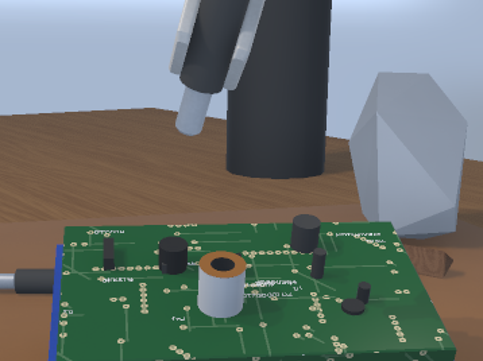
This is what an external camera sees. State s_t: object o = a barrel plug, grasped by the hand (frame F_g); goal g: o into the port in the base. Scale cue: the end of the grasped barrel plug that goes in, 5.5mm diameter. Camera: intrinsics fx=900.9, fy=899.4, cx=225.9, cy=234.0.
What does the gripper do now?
Tilt the barrel plug's rear end 12.7° to the left, pivoting on its tip. Shift the barrel plug 9.3 mm to the right and 14.1 mm further from the camera. Then guide it straight in.

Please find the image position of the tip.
(187, 130)

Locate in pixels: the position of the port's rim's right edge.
(235, 265)

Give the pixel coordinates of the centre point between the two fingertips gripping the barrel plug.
(206, 66)

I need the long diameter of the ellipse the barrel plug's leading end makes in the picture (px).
19 px

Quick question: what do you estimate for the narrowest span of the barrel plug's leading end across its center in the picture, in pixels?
9 px

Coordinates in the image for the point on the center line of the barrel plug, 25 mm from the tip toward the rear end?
(220, 17)

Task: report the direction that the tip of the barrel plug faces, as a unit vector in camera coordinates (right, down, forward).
[-0.27, 0.80, 0.54]

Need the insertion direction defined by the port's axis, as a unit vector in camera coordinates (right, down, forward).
[-0.05, 0.84, 0.54]

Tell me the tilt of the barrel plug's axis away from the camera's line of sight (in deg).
63.0°

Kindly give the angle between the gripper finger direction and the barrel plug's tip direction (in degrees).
52.4°

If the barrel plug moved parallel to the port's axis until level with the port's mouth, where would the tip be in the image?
(181, 297)

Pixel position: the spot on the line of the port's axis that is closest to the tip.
(232, 104)
